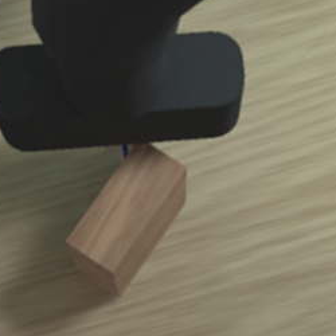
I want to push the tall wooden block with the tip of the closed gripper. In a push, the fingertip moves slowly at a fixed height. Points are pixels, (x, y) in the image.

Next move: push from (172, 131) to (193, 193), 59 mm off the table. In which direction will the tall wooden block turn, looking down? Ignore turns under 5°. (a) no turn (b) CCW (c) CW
c
